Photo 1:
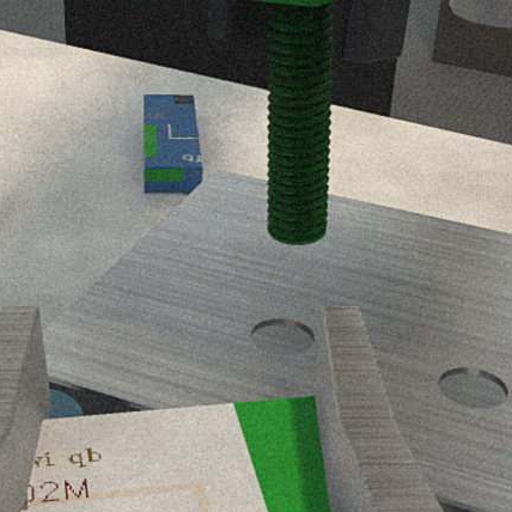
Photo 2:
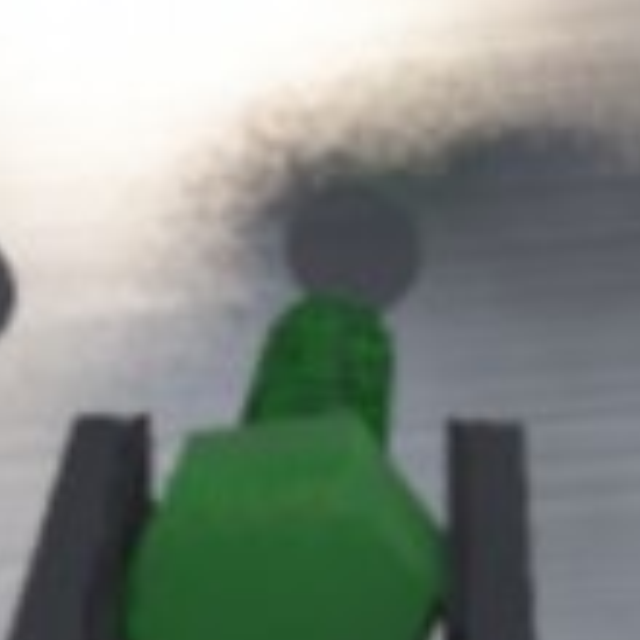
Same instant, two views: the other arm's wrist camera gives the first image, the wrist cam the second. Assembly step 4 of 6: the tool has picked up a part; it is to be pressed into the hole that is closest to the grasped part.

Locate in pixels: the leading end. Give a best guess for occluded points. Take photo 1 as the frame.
(297, 231)
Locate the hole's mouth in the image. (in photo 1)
(282, 336)
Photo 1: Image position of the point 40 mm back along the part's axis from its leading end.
(301, 32)
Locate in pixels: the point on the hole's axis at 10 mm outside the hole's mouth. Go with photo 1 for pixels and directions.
(285, 295)
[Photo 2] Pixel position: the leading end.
(329, 357)
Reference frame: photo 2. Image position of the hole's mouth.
(353, 253)
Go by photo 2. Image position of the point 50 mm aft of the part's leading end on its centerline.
(287, 575)
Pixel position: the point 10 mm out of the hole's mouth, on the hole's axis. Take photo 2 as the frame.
(343, 282)
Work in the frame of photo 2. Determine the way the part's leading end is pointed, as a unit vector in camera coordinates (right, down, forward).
[0.02, -0.14, 0.99]
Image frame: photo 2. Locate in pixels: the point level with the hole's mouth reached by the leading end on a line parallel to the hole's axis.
(353, 281)
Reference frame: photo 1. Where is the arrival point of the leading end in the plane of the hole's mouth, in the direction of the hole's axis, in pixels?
(288, 330)
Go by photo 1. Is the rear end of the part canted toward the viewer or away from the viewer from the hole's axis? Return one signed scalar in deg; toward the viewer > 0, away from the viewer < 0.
1
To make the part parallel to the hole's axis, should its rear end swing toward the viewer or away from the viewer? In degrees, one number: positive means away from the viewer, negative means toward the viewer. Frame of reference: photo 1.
1
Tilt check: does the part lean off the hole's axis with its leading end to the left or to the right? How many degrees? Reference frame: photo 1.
right, 3 deg
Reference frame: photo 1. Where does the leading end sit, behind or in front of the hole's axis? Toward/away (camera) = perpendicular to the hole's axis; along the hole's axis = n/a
behind
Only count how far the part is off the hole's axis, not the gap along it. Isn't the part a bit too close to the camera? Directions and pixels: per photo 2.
No
